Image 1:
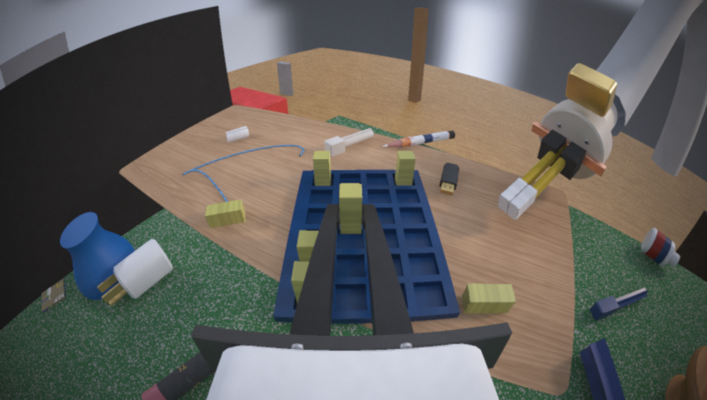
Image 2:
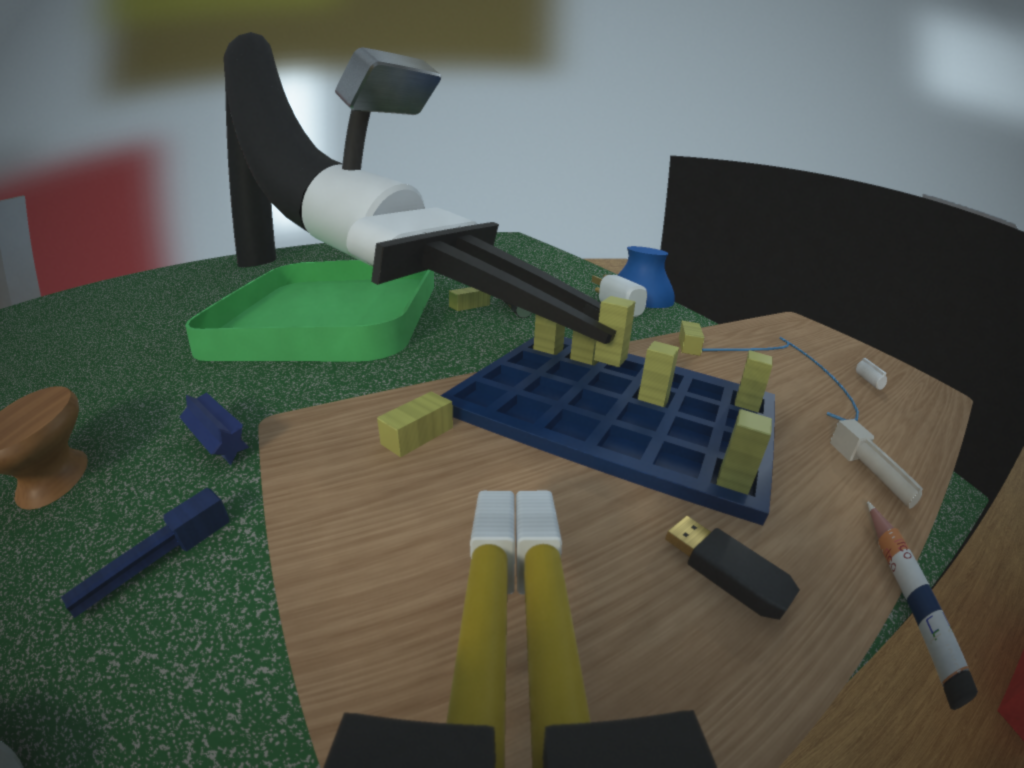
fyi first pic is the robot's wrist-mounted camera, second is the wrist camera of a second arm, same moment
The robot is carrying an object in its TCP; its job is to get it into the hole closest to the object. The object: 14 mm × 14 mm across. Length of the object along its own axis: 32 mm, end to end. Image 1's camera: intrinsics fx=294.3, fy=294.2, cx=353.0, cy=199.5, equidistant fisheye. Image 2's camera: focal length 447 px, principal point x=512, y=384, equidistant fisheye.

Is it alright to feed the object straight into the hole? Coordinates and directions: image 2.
Yes. It's lined up and straight, so guide it straight in.
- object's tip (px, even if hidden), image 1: x=350, y=227
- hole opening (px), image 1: x=350, y=238
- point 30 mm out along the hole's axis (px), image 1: x=350, y=207
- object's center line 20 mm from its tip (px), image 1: x=350, y=205
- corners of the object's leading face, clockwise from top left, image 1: x=341, y=220, x=359, y=220, x=360, y=233, x=341, y=233
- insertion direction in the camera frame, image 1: [0.00, 0.78, 0.63]
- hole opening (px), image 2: x=610, y=382
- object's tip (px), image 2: x=610, y=359
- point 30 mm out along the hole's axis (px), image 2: x=618, y=330
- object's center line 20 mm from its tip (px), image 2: x=615, y=324
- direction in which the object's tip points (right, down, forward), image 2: [-0.04, 0.89, 0.46]
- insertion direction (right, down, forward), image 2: [-0.04, 0.89, 0.46]
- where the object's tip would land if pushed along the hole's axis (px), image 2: x=607, y=382
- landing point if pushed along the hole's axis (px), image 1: x=350, y=240
